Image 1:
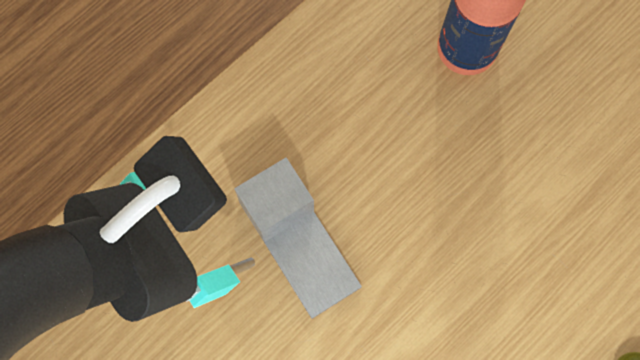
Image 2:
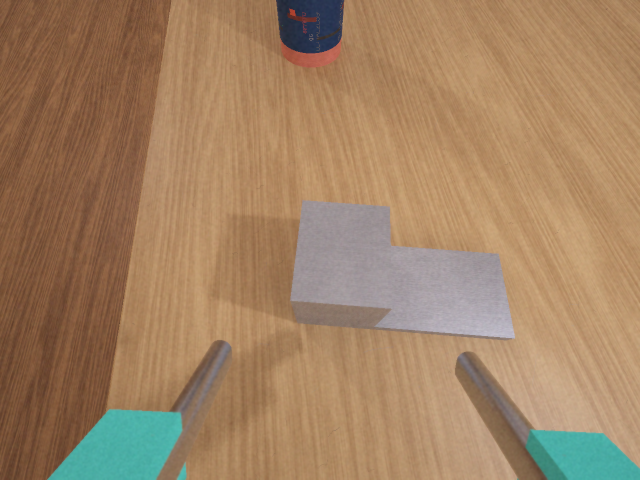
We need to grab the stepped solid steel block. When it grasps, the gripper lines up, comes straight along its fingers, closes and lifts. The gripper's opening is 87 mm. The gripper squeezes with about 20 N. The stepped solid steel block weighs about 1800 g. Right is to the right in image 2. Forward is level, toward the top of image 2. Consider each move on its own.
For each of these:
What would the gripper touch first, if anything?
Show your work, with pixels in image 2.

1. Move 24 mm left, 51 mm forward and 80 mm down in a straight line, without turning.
Path of the gripper's tip: (343, 358) to (298, 288)
Height above the table: 81 mm to 1 mm
After 68 mm, a finger hits the stepped solid steel block at (379, 302).
Answer: The stepped solid steel block

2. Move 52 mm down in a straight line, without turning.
Path of the gripper's tip: (343, 358) to (335, 365)
Height above the table: 81 mm to 28 mm
Nothing is in the way.
Answer: Nothing

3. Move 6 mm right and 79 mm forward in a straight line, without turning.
Path of the gripper's tip: (343, 358) to (349, 191)
Height above the table: 81 mm to 81 mm
Nothing is in the way.
Answer: Nothing

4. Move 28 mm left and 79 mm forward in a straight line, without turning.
Path of the gripper's tip: (343, 358) to (283, 191)
Height above the table: 81 mm to 81 mm
Nothing is in the way.
Answer: Nothing
